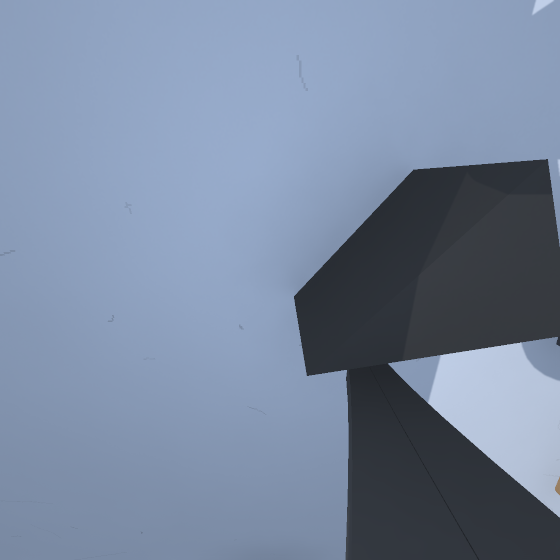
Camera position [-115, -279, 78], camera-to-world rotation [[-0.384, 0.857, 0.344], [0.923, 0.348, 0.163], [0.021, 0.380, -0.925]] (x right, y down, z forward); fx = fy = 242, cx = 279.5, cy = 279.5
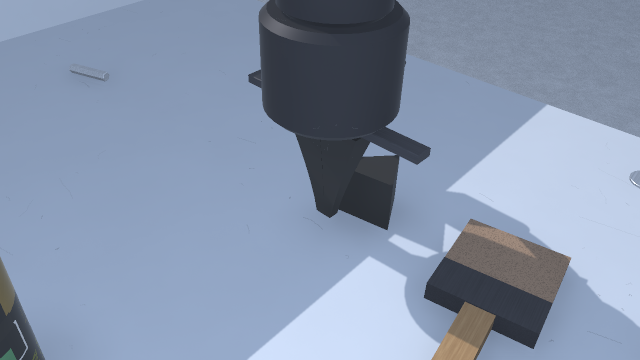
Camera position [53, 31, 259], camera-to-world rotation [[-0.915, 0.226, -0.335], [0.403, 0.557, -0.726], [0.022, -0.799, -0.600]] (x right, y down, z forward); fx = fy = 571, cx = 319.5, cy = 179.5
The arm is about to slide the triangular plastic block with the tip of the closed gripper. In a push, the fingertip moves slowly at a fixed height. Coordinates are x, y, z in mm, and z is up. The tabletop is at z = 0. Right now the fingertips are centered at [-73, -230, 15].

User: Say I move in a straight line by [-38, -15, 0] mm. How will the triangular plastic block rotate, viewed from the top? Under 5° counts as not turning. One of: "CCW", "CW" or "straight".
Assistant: CW

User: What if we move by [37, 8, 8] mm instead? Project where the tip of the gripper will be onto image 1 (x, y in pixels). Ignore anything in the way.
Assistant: [339, 466]
